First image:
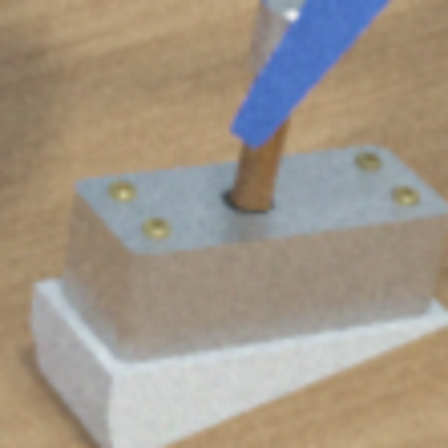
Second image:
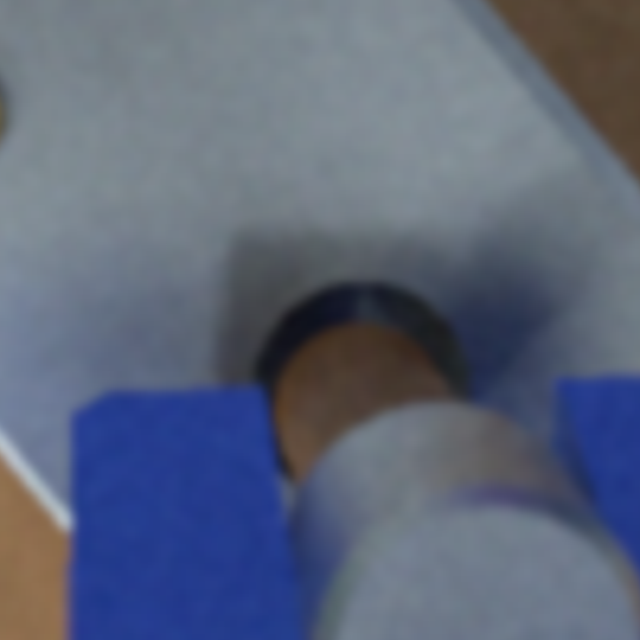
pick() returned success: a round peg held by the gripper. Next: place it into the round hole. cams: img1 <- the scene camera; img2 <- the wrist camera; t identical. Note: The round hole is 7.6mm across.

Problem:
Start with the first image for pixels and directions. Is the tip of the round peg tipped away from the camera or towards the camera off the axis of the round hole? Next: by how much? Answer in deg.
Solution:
0°
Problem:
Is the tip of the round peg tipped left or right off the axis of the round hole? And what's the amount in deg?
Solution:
3° left
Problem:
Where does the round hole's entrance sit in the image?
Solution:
(247, 200)
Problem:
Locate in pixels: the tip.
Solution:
(251, 200)
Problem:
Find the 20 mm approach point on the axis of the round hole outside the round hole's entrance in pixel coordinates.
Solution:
(269, 69)
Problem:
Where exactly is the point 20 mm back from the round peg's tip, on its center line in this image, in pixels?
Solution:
(279, 70)
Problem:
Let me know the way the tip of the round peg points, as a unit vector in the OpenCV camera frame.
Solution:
[-0.23, 0.86, 0.45]
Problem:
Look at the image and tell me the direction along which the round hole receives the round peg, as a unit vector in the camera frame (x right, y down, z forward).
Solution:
[-0.19, 0.87, 0.45]
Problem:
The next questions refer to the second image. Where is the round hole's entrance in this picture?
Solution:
(361, 393)
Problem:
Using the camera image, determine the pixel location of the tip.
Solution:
(359, 408)
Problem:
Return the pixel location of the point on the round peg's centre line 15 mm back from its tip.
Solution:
(415, 519)
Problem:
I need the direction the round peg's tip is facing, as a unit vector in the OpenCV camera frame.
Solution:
[-0.10, 0.06, 0.99]
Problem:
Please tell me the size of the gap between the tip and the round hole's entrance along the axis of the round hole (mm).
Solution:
0.3
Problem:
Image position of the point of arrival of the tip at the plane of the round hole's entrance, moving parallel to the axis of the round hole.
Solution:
(359, 407)
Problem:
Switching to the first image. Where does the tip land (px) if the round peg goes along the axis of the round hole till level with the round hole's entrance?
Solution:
(250, 201)
